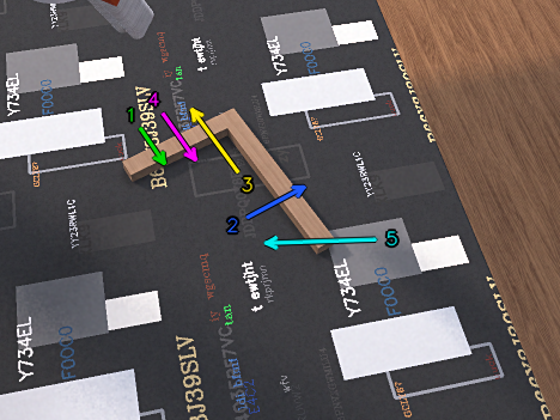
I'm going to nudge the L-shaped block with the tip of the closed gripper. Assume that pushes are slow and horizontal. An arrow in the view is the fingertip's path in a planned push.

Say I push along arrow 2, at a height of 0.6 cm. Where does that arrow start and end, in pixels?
From (247, 217) to (304, 187)

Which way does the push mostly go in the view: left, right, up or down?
right

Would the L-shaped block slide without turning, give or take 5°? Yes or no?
No
